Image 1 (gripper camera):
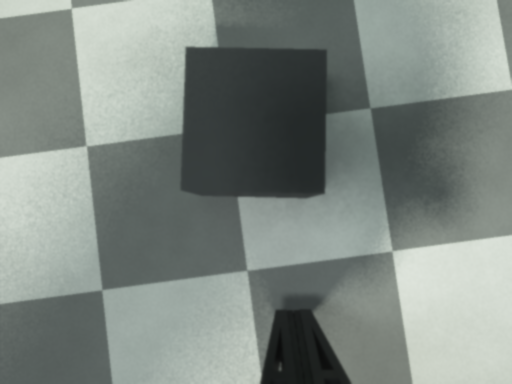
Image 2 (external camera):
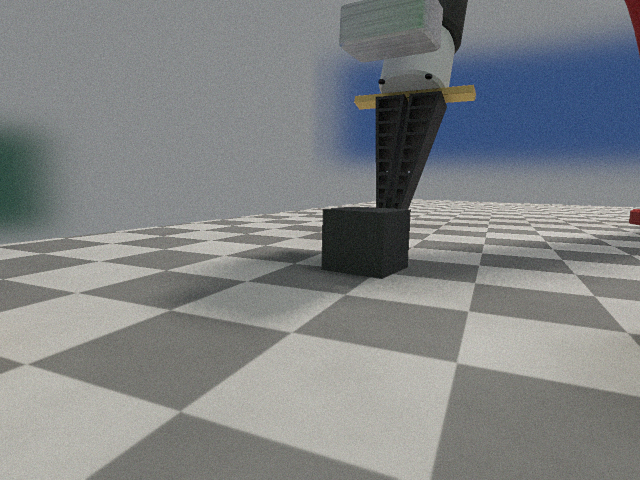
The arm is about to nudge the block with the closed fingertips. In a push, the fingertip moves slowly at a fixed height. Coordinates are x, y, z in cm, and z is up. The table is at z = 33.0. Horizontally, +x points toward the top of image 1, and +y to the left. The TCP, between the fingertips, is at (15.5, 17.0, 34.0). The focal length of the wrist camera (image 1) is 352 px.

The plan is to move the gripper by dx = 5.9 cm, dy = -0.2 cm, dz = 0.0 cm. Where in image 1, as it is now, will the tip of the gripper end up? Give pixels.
(298, 135)

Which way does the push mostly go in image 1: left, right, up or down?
up

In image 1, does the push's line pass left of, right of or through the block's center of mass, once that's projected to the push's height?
Right of it

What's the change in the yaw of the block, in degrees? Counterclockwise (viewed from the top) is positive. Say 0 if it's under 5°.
37
